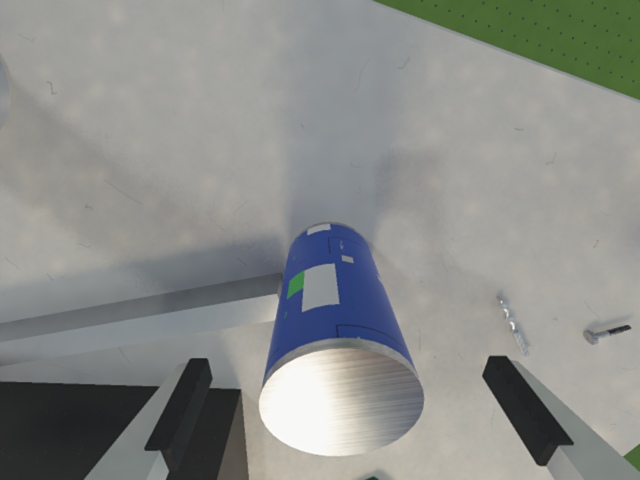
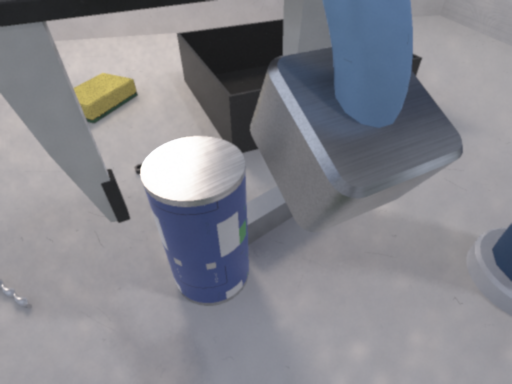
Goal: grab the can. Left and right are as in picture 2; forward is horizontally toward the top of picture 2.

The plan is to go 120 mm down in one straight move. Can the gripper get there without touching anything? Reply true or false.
false
